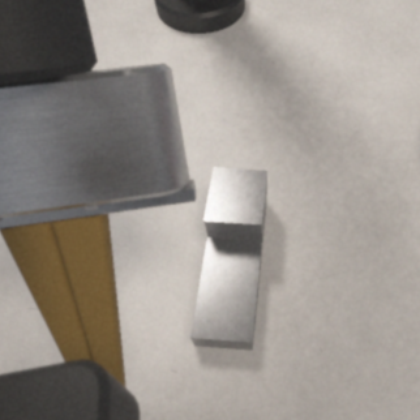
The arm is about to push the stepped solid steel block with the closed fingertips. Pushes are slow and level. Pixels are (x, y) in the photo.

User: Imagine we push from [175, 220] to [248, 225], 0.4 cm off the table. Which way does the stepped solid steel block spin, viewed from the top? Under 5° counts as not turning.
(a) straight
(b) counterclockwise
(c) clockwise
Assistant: c

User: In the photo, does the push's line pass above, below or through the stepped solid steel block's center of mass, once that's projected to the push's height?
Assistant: Above it

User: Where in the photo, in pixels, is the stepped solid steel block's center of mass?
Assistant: [234, 243]

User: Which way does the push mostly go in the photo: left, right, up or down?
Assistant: right
